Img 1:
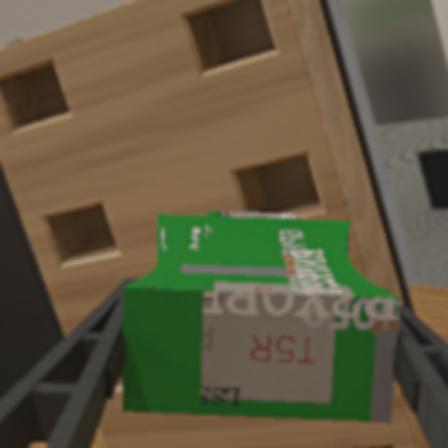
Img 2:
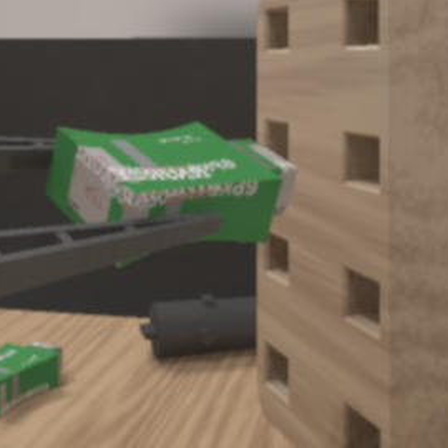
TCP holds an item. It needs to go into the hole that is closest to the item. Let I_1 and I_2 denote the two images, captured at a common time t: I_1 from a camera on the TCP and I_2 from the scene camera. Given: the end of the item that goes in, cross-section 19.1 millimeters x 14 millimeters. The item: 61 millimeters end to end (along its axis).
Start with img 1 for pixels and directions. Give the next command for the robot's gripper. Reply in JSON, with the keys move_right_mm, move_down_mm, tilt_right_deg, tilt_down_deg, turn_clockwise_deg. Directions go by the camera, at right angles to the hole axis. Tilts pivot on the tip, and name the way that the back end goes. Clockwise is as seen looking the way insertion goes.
{"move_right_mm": -0.9, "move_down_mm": -2.8, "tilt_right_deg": -17, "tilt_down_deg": 6, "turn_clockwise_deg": -19}
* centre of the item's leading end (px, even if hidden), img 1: (250, 239)
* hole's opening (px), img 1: (277, 191)
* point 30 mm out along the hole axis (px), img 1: (243, 231)
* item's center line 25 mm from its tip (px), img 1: (253, 275)
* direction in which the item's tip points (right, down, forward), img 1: [0.03, -0.17, 0.98]
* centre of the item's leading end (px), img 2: (275, 175)
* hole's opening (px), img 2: (360, 160)
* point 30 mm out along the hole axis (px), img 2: (267, 165)
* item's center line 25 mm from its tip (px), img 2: (205, 181)
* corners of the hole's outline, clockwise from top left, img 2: (344, 133), (377, 139), (377, 190), (344, 181)
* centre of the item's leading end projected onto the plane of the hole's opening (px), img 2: (360, 170)
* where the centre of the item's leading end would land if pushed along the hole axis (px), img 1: (280, 202)

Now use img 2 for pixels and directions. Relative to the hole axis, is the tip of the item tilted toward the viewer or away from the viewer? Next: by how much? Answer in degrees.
18° away
